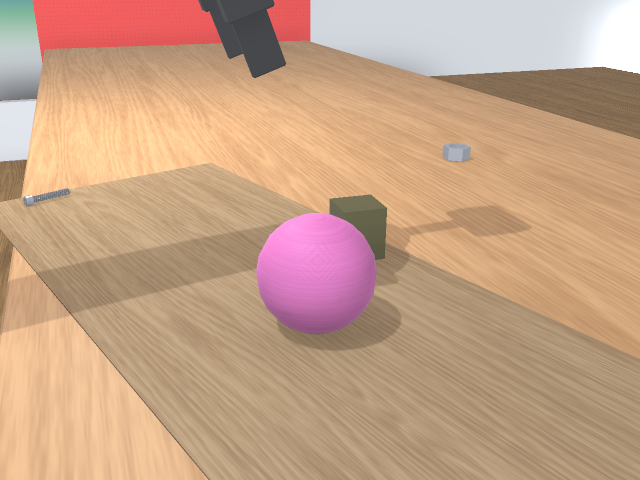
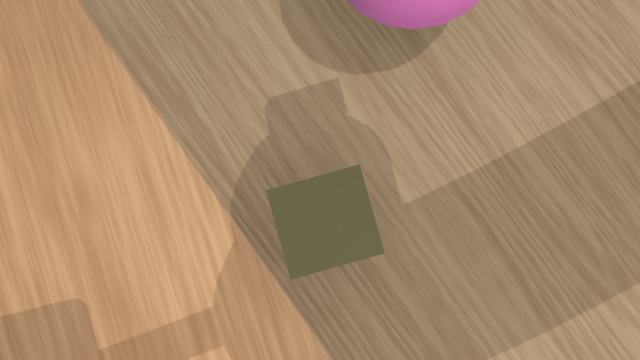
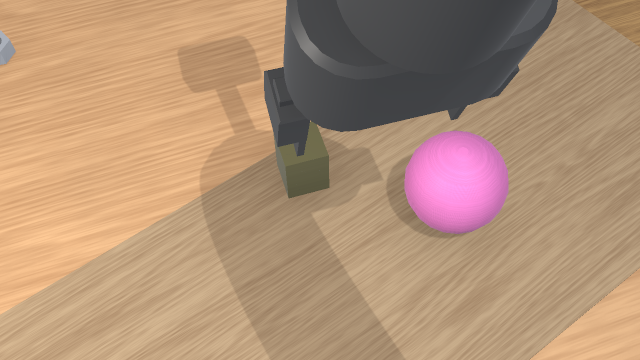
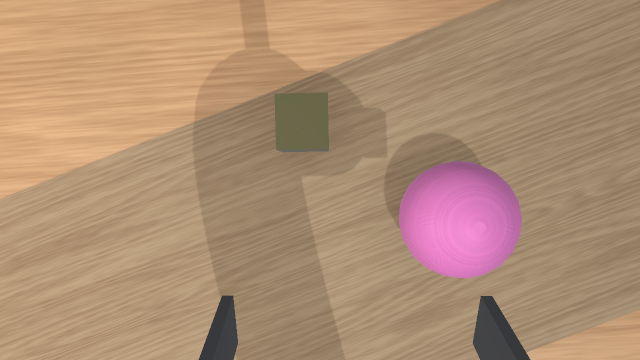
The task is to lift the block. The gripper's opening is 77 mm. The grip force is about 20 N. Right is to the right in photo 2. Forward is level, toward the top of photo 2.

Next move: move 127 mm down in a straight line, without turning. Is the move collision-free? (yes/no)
no
